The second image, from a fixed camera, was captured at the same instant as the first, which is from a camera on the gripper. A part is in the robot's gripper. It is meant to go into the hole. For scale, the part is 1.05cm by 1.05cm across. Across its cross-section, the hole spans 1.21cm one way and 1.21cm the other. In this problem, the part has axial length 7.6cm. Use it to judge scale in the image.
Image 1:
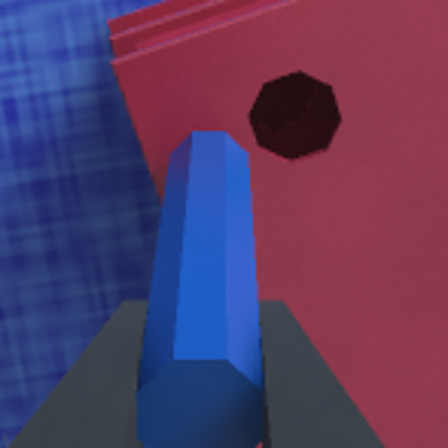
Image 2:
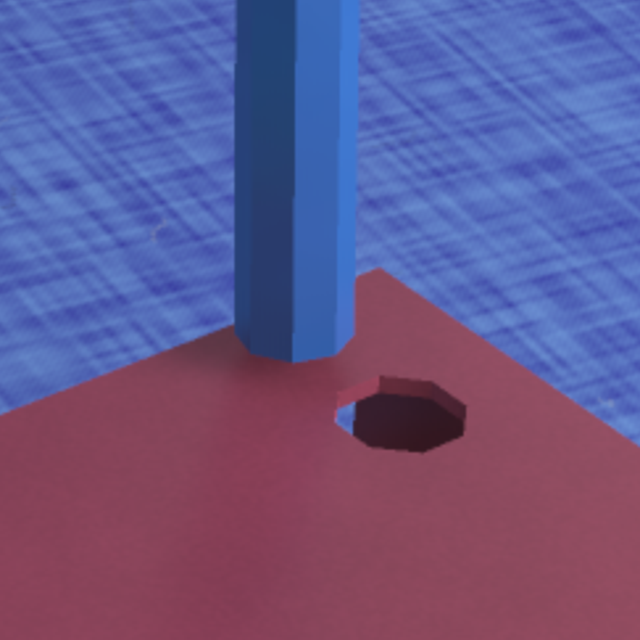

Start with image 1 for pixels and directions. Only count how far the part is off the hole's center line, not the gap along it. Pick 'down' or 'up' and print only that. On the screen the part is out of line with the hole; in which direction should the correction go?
up
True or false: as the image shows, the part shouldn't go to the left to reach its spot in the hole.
True
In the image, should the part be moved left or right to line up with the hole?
Right
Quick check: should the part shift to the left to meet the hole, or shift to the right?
It should shift to the right.
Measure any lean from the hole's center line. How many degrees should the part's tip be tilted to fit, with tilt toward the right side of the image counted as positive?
-5°
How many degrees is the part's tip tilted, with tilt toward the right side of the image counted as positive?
5°
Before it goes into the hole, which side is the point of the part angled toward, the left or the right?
It's angled toward the right.
